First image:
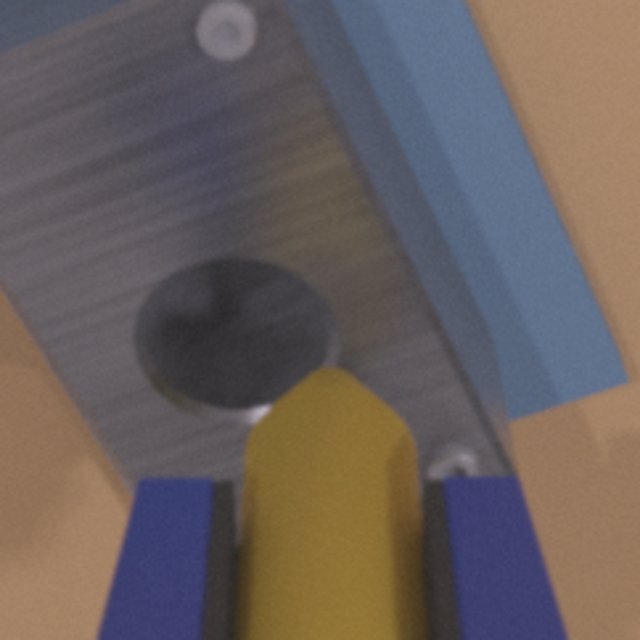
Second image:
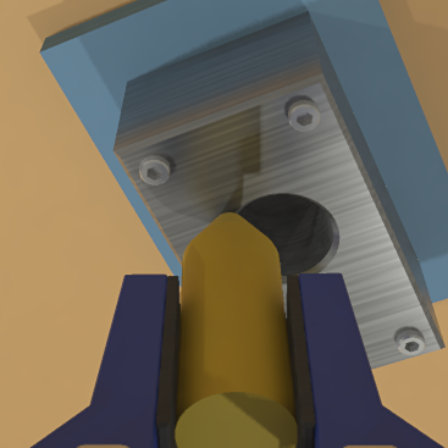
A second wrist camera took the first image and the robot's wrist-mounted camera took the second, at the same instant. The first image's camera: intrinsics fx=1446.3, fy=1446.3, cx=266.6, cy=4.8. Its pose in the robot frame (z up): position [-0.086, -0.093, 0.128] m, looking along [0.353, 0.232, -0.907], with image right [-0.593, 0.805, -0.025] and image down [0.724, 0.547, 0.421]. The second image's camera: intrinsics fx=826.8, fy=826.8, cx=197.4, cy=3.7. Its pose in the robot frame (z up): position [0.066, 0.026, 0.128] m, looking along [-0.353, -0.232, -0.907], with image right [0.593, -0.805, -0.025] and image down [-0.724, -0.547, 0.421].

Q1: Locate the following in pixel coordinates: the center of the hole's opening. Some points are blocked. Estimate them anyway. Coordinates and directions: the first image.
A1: [236, 342]
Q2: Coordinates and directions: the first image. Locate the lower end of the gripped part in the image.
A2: [330, 388]
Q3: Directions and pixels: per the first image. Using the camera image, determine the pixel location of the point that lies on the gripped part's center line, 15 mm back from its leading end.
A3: [330, 497]
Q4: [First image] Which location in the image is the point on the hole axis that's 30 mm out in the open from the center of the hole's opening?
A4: [220, 575]
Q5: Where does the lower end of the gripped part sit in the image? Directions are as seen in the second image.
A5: [229, 224]
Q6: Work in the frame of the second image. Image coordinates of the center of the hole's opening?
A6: [281, 239]
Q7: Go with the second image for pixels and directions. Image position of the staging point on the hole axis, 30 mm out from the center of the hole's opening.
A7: [295, 378]
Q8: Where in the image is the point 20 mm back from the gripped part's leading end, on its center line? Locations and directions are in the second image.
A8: [232, 310]
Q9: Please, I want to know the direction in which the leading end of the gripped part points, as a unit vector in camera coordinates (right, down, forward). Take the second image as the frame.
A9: [0.01, -0.42, 0.91]
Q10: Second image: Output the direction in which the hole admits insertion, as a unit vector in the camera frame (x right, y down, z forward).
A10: [0.03, -0.42, 0.91]
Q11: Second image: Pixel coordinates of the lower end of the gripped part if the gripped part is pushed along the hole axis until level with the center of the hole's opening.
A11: [229, 219]
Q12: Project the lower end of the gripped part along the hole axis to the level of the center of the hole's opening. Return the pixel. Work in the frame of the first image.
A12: [330, 379]
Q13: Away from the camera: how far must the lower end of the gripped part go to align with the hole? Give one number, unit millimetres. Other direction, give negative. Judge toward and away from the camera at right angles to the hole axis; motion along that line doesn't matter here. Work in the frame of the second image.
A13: 5.1
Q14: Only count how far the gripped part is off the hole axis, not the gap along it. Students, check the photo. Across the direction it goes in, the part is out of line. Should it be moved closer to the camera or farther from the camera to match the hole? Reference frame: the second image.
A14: Farther
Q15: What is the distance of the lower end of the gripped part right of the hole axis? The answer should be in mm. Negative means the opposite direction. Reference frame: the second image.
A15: -9.1
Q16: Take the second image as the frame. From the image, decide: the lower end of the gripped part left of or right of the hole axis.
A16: left
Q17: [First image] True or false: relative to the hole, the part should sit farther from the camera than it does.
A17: False
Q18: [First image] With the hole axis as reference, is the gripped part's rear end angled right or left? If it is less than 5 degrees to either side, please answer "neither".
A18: neither
